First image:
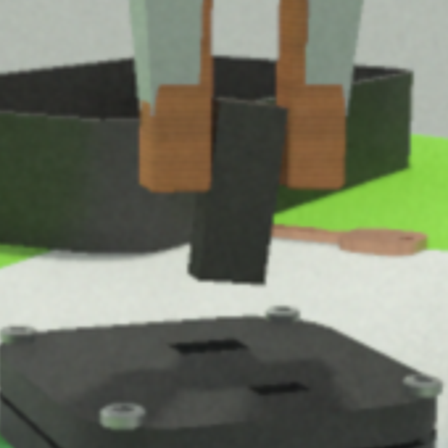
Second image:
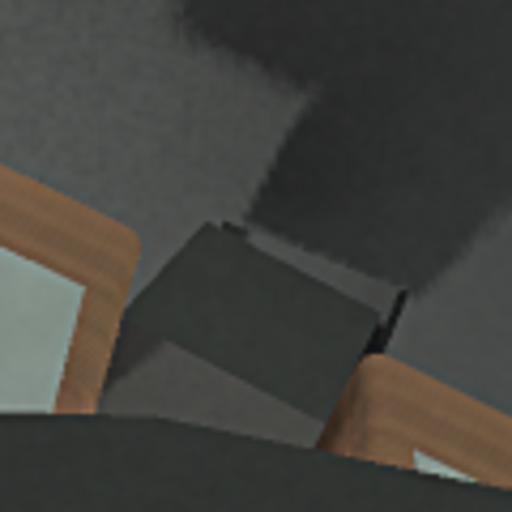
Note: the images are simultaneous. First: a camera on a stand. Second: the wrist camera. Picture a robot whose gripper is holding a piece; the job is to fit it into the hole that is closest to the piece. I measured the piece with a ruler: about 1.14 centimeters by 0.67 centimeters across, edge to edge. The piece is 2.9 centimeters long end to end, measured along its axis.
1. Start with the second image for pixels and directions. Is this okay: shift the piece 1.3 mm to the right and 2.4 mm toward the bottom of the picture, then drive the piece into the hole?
Not yet. Swing the piece's rear end 6° to the right and 3° toward the bottom of the picture, pivoting on its tip. Twist it 5° anticlockwise, as seen from its rear end. Then make that move, and slide it straight in.
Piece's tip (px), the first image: (225, 280)
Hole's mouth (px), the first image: (208, 346)
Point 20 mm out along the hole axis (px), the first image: (210, 226)
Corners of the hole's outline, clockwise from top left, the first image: (165, 344), (234, 338), (251, 348), (182, 354)
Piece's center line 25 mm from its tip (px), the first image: (245, 127)
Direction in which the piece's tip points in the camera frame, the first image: [-0.14, 0.98, 0.15]
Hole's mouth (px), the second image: (294, 312)
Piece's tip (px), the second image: (267, 317)
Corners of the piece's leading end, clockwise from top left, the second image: (206, 220), (381, 313), (328, 414), (154, 322)
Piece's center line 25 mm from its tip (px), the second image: (203, 411)
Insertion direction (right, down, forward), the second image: [0.00, -0.20, 0.98]
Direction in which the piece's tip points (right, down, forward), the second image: [0.11, -0.16, 0.98]
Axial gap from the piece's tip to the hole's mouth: 11.3 mm
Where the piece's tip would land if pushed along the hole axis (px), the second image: (271, 274)
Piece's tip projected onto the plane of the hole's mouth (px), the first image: (224, 347)
